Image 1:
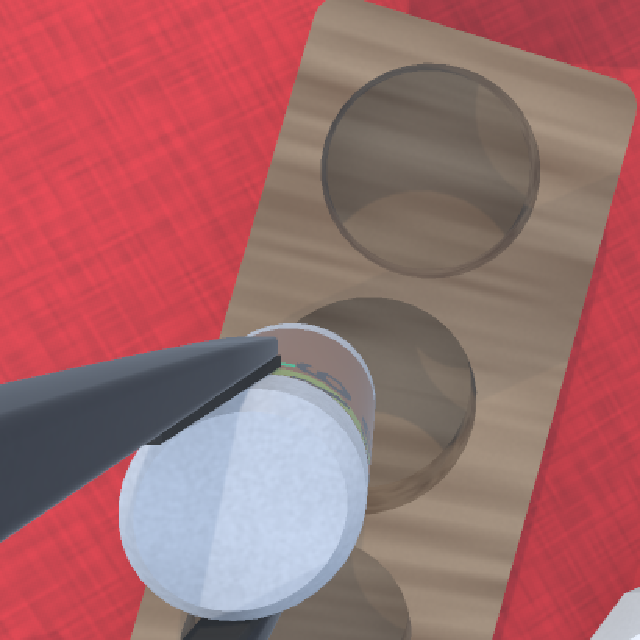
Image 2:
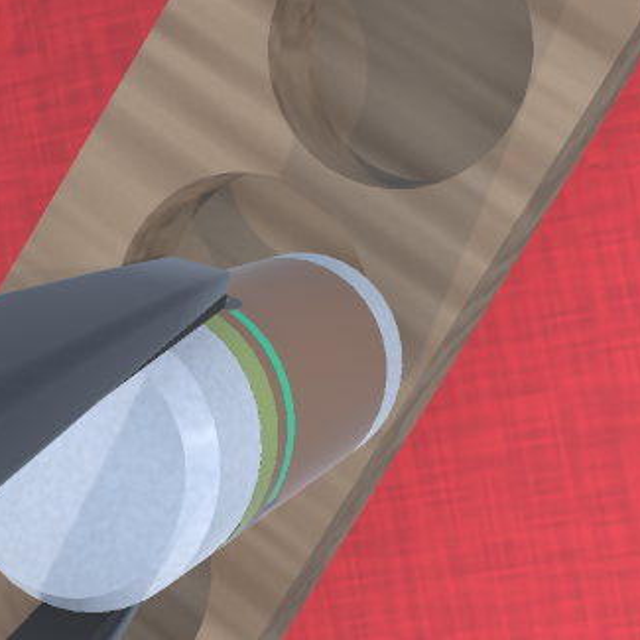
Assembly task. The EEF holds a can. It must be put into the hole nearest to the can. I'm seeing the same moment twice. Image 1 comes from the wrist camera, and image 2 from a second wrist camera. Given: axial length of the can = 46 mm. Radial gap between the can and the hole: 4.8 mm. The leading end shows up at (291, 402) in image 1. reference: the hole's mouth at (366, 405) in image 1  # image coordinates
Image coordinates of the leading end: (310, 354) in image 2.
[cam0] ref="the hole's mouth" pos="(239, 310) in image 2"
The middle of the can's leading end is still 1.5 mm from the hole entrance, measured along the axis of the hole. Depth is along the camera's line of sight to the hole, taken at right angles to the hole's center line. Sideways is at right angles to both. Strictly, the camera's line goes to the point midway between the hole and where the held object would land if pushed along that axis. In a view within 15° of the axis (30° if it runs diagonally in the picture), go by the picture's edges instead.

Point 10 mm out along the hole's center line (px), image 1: (364, 422)
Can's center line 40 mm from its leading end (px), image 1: (252, 490)
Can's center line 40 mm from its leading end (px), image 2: (116, 447)
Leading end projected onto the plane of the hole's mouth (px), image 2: (315, 351)
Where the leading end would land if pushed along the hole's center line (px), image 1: (292, 400)
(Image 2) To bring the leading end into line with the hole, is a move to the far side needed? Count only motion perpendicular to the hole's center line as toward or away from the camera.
Yes
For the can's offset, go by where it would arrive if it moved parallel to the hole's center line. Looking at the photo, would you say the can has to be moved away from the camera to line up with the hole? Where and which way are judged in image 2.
Yes
